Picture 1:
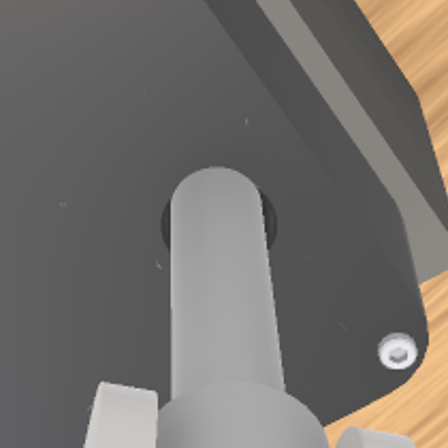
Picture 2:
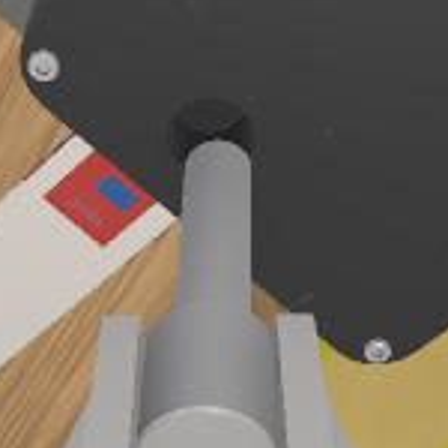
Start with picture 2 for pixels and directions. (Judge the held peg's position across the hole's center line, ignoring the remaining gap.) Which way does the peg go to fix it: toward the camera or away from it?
Toward the camera, 4 mm.

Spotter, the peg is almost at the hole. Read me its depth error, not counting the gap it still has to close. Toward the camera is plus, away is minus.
-4 mm

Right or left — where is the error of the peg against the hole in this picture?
Right

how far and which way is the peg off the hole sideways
1 mm right

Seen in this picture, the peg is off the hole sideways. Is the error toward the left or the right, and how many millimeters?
Toward the right, 1 mm

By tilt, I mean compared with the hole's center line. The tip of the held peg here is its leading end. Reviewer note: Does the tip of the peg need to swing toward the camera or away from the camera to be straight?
The tip needs to swing 1.9° away from the camera.

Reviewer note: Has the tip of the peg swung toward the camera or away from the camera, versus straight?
The tip has swung 1.9° toward the camera.

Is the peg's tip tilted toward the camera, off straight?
Yes.
